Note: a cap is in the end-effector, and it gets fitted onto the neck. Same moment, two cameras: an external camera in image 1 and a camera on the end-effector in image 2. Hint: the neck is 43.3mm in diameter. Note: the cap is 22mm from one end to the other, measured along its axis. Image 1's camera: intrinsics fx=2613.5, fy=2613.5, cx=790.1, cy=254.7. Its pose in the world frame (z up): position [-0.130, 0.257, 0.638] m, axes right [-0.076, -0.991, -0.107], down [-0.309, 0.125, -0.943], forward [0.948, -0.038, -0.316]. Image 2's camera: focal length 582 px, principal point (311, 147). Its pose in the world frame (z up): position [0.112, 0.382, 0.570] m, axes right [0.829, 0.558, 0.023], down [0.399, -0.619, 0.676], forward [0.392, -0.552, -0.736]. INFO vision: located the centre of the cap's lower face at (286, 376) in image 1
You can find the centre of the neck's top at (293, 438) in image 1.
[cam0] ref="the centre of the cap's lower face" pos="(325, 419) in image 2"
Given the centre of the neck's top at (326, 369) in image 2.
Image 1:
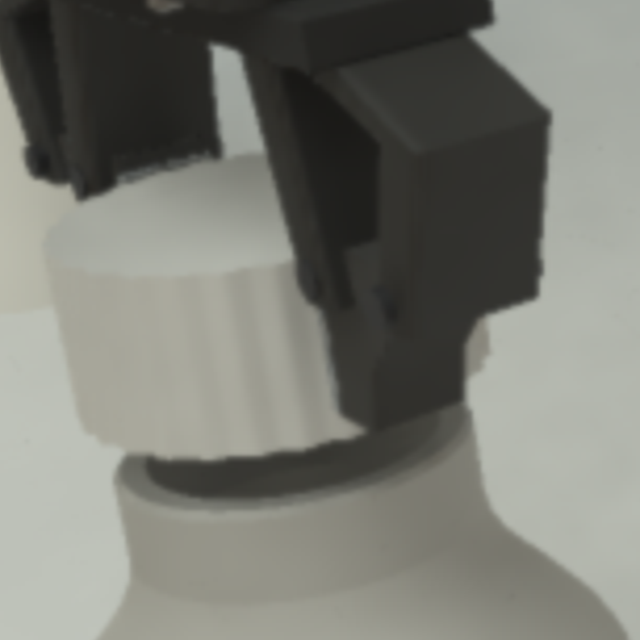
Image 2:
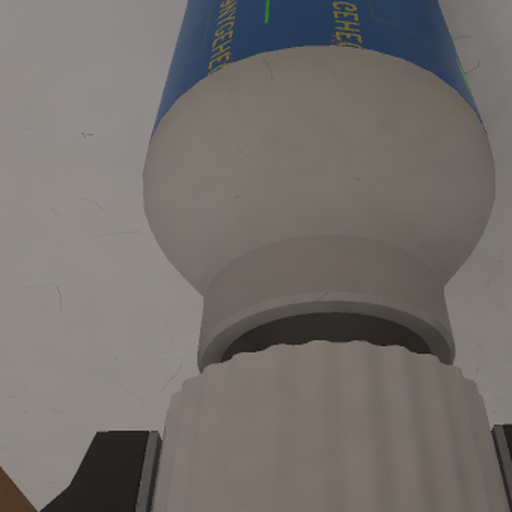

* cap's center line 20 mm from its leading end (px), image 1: (258, 218)
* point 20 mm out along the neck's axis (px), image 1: (265, 283)
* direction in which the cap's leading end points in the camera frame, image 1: [0.11, 0.94, 0.32]
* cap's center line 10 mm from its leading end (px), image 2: (328, 490)
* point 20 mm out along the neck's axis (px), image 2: (332, 504)
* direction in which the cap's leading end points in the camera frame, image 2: [-0.02, -0.68, 0.74]
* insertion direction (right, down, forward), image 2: [-0.02, -0.68, 0.74]
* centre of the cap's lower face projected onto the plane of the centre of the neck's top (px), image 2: (323, 370)
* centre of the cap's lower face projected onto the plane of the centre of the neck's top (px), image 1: (298, 439)
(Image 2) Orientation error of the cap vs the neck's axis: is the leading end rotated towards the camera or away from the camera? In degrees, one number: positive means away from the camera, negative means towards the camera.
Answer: 0
